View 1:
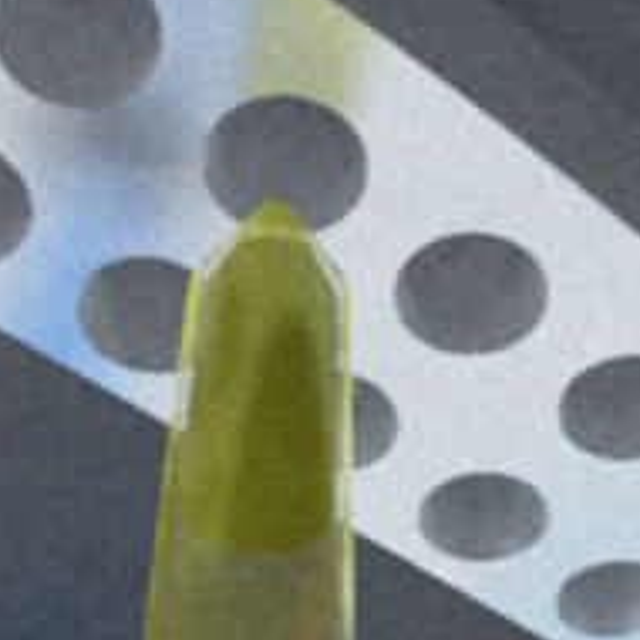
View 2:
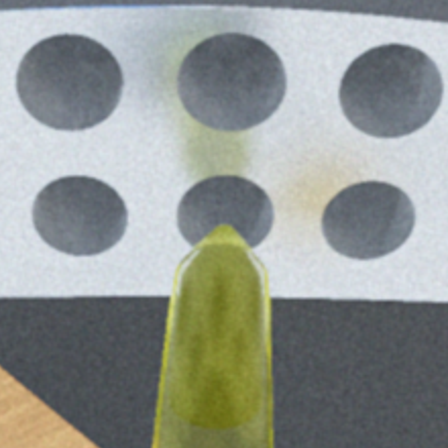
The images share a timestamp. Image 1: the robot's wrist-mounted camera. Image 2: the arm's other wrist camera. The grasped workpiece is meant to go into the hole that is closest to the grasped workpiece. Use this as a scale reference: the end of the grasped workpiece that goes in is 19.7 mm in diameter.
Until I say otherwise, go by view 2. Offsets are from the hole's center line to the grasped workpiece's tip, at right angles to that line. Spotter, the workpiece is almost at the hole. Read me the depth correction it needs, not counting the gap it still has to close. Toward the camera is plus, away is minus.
-1.6 mm
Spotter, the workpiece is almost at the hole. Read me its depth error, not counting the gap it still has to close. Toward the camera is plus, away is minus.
+1.6 mm
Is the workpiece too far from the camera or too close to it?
Too close to the camera, by 1.6 mm.
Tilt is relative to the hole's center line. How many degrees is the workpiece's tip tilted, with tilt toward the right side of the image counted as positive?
3°
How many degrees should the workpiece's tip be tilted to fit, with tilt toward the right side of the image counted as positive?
-3°
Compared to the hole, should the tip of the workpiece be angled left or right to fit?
Left.
